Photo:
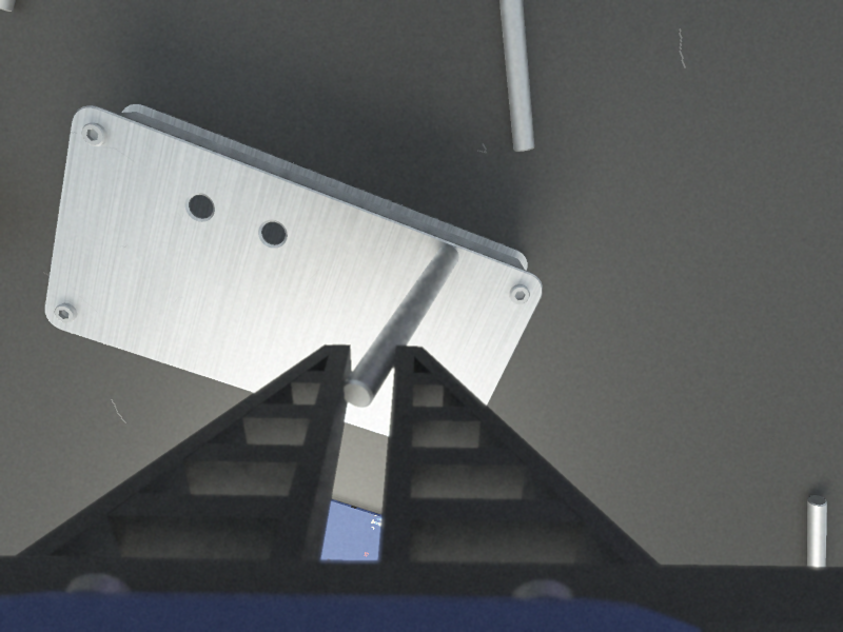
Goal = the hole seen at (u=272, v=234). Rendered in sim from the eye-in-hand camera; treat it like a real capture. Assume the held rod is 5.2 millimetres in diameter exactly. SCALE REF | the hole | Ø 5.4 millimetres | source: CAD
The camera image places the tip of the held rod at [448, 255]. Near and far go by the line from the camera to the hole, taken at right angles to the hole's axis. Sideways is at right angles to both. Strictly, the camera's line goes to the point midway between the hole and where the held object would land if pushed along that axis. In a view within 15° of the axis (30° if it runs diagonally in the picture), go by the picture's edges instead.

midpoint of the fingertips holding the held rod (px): [373, 362]
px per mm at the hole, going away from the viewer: 4.2
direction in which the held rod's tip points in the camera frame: [0.30, -0.48, 0.82]

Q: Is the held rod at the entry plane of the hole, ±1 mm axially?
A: yes
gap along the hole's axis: 0.9 mm
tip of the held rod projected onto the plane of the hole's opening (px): [448, 254]
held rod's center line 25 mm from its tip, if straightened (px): [455, 291]

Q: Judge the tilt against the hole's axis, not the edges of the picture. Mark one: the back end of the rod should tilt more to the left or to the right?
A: right

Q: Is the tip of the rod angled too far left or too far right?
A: Too far right

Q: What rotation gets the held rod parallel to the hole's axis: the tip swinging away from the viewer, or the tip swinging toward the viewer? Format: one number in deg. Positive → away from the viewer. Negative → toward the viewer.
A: 15

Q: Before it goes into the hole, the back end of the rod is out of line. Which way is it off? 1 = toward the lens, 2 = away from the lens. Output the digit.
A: 2

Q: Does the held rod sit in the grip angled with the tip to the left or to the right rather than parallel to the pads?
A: right
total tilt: 20 degrees
